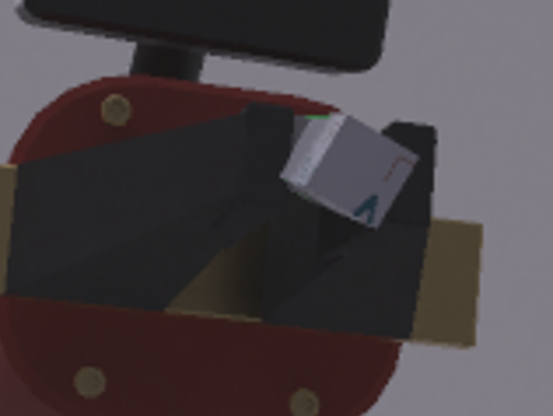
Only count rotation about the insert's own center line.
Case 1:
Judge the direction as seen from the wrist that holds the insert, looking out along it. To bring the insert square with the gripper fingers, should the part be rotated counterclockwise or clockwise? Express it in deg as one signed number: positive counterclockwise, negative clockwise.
-23
